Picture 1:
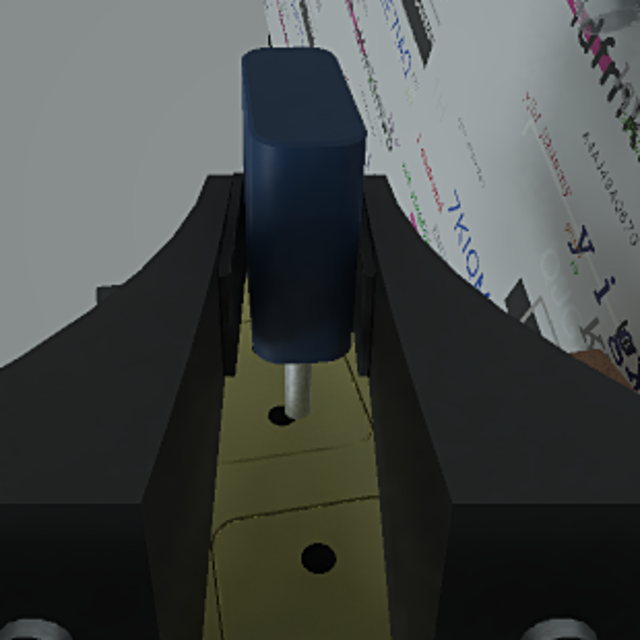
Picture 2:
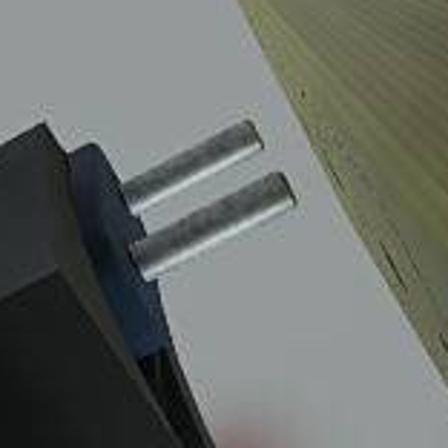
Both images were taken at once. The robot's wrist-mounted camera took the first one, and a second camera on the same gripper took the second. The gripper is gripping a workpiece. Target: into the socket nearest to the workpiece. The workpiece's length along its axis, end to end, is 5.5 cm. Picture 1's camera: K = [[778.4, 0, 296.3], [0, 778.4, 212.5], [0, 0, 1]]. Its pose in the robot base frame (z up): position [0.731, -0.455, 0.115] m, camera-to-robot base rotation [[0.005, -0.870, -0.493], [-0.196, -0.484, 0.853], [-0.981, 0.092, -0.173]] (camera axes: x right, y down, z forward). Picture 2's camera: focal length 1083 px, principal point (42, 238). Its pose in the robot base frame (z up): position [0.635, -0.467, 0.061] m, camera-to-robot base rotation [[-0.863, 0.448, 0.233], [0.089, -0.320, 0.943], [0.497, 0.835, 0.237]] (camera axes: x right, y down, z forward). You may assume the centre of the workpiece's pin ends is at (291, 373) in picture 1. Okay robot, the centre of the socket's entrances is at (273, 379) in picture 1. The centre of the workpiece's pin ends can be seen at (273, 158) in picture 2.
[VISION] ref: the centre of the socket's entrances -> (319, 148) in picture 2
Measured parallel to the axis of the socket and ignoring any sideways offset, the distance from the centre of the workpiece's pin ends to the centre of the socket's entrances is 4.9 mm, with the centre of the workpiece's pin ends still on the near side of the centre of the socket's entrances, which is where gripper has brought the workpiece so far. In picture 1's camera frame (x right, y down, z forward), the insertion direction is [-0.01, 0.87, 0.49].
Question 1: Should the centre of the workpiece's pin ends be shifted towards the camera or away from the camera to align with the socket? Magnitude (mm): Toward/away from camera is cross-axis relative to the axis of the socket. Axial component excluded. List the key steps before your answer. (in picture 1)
Picture 1: leading end at (291, 373), socket at (273, 379)
Picture 2: leading end at (273, 158), socket at (319, 148)
Let g be the gap along the axis, d the offset away from picture 1's camera, and s the offset to the right in picture 1
s ≈ 3.5 mm
In picture 1 it looks 1.1 mm out along the axis: 0.75 g + 0.66 d - 0.01 s = 1.1
In picture 2 it looks 4.8 mm out along the axis: 1.0 g + 0.02 d - 0.01 s = 4.8
Solving: g = 4.9 mm, d = -3.9 mm
Answer: 3.9 mm away
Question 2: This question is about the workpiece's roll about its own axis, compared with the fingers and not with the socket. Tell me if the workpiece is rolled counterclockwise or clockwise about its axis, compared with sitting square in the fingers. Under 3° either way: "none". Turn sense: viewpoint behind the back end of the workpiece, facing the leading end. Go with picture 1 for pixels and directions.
Counterclockwise
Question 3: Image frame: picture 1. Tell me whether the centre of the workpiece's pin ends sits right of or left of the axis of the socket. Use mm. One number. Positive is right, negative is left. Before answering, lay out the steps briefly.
Leading end at (291, 373), socket at (273, 379)
Gap along the axis ≈ 4.9 mm
Pushed straight in, it lands at (291, 393)
Its miss has a component of 18.6 px right
Scale that way ≈ 5.38 px/mm
Offset = 18.6 / 5.38 = 3.5 mm
Answer: 3.5
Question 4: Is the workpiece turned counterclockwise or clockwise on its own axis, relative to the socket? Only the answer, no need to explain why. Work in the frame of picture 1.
Clockwise
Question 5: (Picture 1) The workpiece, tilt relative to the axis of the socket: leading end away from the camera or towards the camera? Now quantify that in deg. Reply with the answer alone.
2° away
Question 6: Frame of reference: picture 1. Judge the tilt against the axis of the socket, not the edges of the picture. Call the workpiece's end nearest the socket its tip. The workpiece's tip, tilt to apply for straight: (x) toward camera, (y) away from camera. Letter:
x
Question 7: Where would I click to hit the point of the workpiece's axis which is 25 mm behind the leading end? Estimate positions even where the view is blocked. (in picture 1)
(294, 259)
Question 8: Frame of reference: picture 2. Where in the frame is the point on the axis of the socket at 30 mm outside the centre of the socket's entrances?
(89, 265)
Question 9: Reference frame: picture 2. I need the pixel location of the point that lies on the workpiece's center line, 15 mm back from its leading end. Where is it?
(152, 219)
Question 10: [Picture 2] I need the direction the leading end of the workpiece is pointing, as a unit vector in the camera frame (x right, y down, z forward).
[0.87, -0.45, -0.20]
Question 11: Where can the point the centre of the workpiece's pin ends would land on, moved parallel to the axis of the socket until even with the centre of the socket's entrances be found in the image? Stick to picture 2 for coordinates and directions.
(314, 137)
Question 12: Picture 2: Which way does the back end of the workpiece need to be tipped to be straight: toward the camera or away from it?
The back end needs to be tipped away from the camera.
